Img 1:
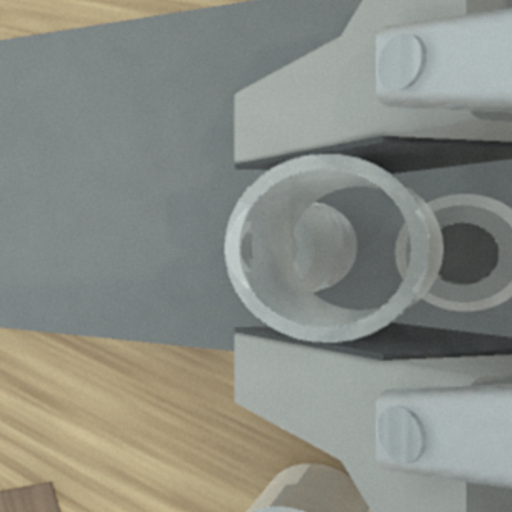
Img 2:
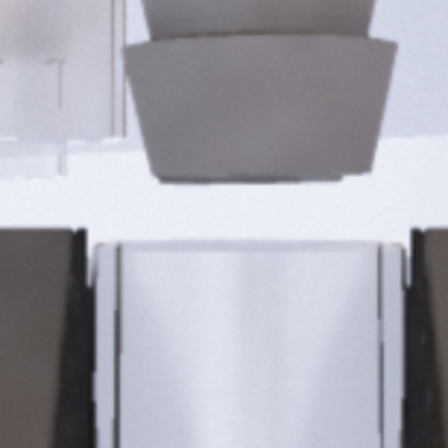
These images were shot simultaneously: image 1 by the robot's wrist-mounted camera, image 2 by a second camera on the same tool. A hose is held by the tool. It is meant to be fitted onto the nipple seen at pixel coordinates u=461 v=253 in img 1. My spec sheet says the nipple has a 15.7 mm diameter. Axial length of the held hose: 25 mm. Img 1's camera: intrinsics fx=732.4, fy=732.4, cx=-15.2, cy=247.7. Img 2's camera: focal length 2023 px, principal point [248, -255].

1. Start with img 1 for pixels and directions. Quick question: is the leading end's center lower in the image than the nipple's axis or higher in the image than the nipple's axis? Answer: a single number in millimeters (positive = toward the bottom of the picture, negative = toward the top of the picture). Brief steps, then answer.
Leading end at [356, 248], nipple at [461, 253]
Gap along the axis ≈ 3.7 mm
Pushed straight on, it lands at [360, 247]
Its miss has a component of 5.0 px toward the top of the picture
Scale that way ≈ 7.68 px/mm
Offset = 5.0 / 7.68 = 0.7 mm
Answer: -0.7
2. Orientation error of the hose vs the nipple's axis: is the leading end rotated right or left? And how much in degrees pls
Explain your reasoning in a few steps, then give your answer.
Leading end at [356, 248]
20 mm back along its center line: [329, 248]
If it were straight, that would be at [332, 250]
The difference has a component of 2.8 px left
At about 10.16 px/mm, that's 2.8 / 10.16 = 0.3 mm
Its tail end leans asin(0.3 / 20) = 1° that way, so its leading end points right
Answer: 1 degree right
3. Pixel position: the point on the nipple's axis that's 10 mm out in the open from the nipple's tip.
[460, 255]
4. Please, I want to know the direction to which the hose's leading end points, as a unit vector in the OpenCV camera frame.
[0.57, 0.00, 0.82]
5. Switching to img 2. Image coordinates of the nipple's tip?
[261, 175]
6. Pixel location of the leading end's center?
[248, 242]
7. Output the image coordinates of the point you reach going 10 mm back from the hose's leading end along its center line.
[248, 415]
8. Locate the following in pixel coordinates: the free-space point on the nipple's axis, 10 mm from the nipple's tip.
[264, 363]
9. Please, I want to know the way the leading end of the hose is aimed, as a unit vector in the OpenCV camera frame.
[0.00, -0.98, 0.21]
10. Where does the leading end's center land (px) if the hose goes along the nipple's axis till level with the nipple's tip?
[247, 179]
